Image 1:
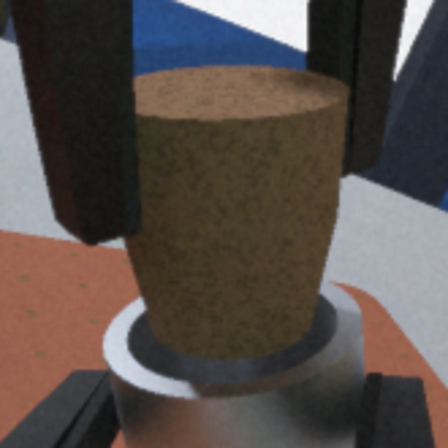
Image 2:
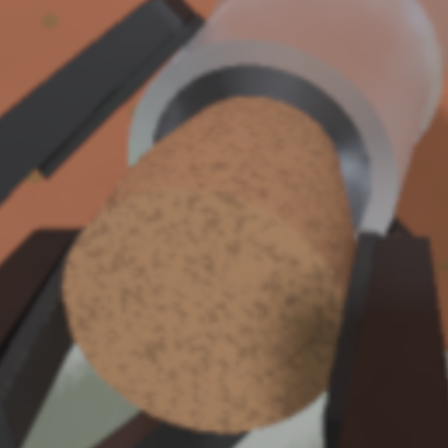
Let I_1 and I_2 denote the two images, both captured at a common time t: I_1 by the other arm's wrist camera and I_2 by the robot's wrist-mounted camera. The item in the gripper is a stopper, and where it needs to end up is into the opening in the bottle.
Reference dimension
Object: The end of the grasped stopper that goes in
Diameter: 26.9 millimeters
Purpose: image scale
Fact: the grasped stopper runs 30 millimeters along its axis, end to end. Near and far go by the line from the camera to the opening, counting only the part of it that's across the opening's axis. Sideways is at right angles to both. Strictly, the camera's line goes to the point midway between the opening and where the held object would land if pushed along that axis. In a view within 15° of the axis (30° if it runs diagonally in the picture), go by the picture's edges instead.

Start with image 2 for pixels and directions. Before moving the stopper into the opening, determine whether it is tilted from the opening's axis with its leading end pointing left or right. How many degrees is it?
4° left
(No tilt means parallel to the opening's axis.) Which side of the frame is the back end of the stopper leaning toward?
Right
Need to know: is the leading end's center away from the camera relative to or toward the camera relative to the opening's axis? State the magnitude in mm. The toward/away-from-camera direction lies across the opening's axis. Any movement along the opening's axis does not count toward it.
0.1 mm away
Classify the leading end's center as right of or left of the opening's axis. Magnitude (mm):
0.0 mm
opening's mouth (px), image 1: (231, 325)
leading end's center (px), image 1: (231, 320)
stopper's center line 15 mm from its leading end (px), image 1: (227, 209)
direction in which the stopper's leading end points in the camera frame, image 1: [-0.06, 0.91, 0.42]
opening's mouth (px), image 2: (259, 172)
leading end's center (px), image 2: (257, 176)
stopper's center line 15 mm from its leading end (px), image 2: (232, 240)
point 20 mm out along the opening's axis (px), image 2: (212, 255)
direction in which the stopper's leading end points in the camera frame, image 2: [0.00, -0.41, 0.91]
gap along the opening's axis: 0.8 mm
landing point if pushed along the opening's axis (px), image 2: (259, 172)
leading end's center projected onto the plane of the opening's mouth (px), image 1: (232, 325)
